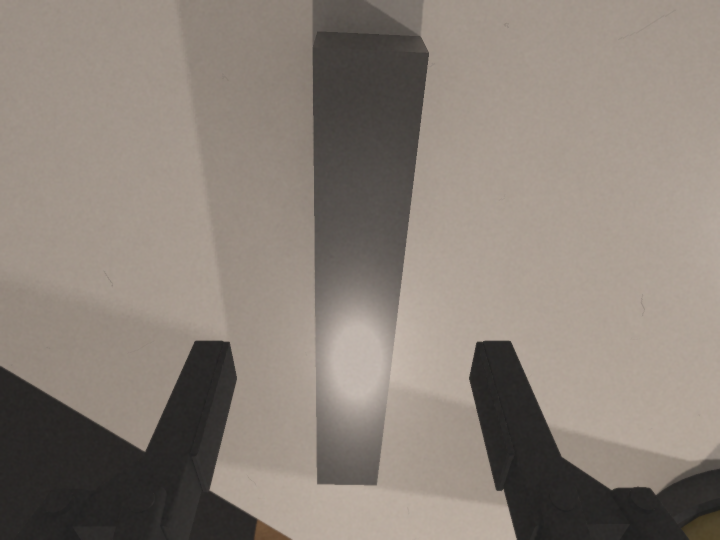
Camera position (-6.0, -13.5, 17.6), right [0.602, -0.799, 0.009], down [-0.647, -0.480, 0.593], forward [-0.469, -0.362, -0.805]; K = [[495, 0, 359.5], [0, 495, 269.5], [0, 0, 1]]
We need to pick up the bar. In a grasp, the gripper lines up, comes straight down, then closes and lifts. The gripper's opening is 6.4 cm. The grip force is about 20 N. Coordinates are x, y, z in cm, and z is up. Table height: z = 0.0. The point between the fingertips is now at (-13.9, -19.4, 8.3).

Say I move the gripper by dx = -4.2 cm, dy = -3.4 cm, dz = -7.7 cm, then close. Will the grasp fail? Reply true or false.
false

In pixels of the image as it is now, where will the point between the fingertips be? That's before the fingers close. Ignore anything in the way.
(358, 318)

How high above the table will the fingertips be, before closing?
0.6 cm

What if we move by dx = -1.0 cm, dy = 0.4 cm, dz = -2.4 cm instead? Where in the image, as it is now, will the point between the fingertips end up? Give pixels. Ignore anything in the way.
(323, 315)

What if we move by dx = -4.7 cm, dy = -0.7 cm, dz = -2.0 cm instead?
(290, 401)

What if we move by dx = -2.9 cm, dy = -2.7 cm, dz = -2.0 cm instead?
(366, 397)

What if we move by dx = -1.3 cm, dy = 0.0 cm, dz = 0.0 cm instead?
(326, 384)

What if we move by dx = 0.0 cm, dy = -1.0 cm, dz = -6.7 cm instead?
(374, 241)

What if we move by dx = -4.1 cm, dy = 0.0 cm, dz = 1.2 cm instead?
(268, 470)

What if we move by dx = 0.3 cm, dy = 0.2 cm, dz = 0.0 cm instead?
(353, 349)

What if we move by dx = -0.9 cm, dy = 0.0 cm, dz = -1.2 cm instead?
(335, 346)
